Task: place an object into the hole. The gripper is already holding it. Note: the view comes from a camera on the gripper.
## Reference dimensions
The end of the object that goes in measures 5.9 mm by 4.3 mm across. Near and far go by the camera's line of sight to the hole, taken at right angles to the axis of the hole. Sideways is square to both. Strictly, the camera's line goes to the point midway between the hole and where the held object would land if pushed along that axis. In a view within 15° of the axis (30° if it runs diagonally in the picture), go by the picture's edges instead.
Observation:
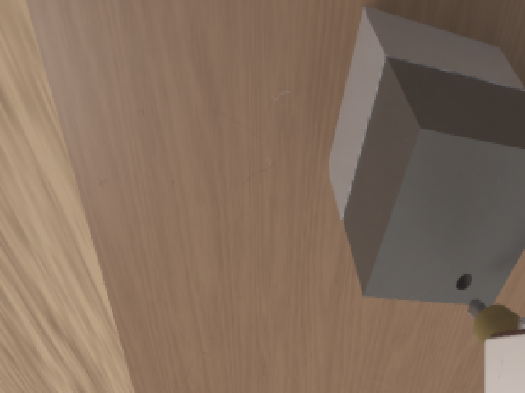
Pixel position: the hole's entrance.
[464, 282]
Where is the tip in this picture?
[474, 307]
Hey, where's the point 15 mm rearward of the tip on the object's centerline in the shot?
[495, 327]
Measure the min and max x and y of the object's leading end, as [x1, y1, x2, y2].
[467, 298, 481, 315]
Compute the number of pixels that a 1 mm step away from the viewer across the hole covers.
2.1
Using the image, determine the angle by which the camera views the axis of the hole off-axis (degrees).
46.7 deg
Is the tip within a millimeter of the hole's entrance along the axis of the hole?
No
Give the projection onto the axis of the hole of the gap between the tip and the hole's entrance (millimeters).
11.3 mm
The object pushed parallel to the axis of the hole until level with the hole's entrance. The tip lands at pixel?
[463, 282]
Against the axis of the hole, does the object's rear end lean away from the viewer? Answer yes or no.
No
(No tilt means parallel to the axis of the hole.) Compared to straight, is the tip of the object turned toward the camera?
No
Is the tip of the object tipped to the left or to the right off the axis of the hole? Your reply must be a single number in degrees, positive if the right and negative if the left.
-13.5
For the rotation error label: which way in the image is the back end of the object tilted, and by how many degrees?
Right, 13.5°
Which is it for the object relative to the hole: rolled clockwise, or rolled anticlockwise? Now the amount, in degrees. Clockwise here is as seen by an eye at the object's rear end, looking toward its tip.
Unclear from this view: somewhere between 18.0 deg clockwise and 14.0 deg anticlockwise. I'd look again from closer, or from another side.
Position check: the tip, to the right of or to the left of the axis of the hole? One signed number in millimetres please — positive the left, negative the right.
0.2
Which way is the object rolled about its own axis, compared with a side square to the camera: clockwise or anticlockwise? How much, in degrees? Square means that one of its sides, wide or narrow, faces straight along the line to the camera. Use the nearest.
Can't tell exactly from this view: somewhere between 19.0 deg anticlockwise and 51.0 deg anticlockwise. I'd look again from closer, or from another side.
